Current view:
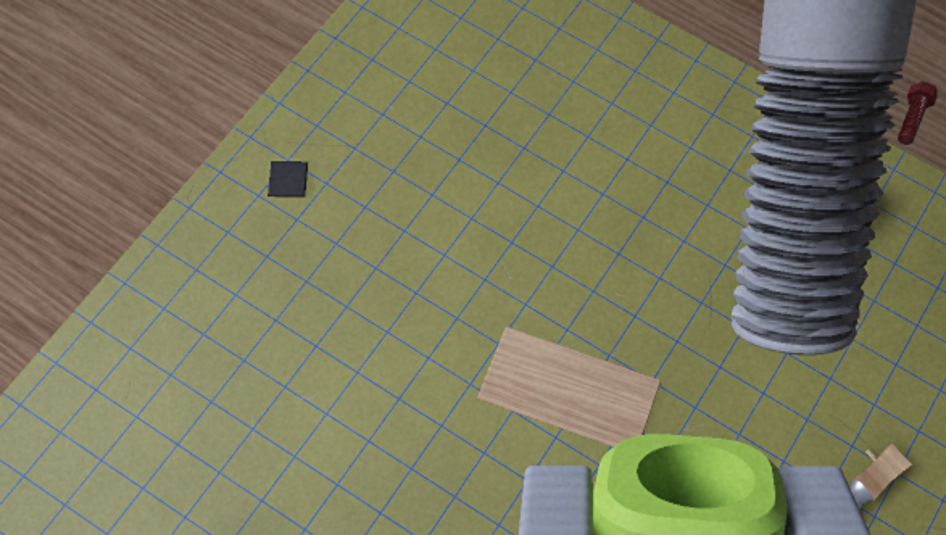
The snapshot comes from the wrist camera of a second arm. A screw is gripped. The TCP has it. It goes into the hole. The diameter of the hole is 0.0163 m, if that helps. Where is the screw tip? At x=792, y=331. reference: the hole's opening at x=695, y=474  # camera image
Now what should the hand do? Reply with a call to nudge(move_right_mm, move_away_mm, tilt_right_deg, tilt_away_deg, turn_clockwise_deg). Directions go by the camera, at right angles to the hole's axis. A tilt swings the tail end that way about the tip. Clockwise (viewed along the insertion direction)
nudge(-10.4, -3.1, 0, 0, 0)

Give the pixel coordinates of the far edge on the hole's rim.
x=701, y=444

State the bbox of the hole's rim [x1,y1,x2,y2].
[636, 443, 754, 508]

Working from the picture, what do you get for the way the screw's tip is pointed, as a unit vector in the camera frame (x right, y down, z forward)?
[-0.01, 0.89, 0.45]

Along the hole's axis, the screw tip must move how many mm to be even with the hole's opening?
21.4 mm

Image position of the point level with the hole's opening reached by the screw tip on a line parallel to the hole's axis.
x=772, y=472

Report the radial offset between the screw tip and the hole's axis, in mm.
10.9
